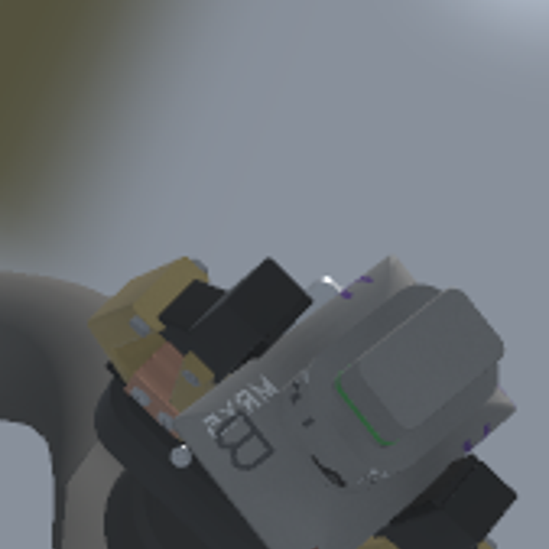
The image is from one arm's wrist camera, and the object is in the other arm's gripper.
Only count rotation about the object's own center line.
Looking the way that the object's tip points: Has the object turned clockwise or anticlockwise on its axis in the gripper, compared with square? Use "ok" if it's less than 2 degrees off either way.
Anticlockwise
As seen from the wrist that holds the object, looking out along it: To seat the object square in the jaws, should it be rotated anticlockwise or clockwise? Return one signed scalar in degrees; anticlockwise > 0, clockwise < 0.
-9
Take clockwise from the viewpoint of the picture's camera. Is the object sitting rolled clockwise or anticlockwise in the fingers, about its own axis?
Clockwise
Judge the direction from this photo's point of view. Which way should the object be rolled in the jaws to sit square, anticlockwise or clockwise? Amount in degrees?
Anticlockwise, 9 degrees
